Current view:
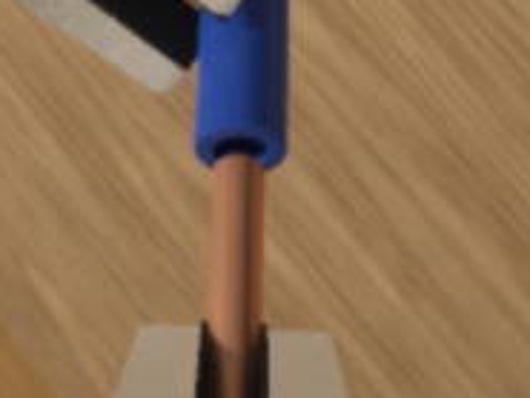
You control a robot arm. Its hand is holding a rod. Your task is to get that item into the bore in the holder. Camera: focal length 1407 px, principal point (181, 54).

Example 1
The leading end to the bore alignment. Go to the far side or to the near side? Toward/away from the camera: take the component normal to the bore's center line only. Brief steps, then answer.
Leading end at (239, 163), bore at (240, 152)
Gap along the axis ≈ 0.6 mm
Pushed straight in, it lands at (239, 158)
Its miss has a component of 5.8 px to the far side
Scale that way ≈ 4.92 px/mm
Offset = 5.8 / 4.92 = 1.2 mm
Answer: near side

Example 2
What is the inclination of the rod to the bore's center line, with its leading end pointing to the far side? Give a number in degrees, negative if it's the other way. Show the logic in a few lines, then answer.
Leading end at (239, 163)
20 mm back along its center line: (234, 330)
If it were straight, that would be at (234, 329)
The difference has a component of 0.5 px to the far side
At about 4.35 px/mm, that's 0.5 / 4.35 = 0.1 mm
Its rear end leans asin(0.1 / 20) = 0° that way
Answer: 0

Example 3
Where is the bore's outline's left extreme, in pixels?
(213, 151)

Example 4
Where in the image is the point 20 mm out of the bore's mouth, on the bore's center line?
(234, 319)
